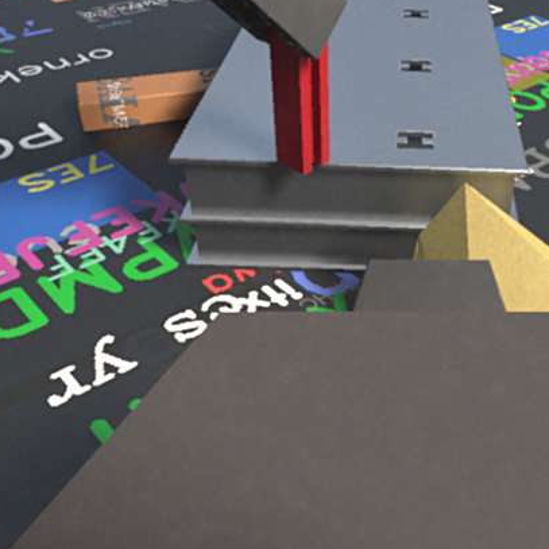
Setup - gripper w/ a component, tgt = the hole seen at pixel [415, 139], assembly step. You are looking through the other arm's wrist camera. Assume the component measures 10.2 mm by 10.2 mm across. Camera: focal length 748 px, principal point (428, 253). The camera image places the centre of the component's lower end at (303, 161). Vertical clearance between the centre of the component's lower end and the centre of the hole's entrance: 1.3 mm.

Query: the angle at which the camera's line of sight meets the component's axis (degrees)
61°

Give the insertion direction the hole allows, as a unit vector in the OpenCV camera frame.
[-0.05, 0.81, 0.58]

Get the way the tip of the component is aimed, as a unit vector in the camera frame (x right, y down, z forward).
[-0.06, 0.81, 0.58]

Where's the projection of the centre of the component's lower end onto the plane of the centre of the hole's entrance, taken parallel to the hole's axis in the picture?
(303, 165)

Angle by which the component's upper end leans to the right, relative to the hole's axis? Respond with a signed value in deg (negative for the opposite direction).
1

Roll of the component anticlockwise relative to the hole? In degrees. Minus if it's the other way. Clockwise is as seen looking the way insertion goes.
-37

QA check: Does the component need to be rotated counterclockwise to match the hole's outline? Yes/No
Yes

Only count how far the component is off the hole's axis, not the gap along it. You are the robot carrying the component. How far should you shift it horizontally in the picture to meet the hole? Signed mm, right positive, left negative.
+32 mm

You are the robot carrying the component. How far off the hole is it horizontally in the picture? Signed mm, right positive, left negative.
-32 mm

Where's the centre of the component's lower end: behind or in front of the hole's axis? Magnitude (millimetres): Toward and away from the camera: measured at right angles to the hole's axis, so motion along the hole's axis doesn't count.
In front, 16 mm
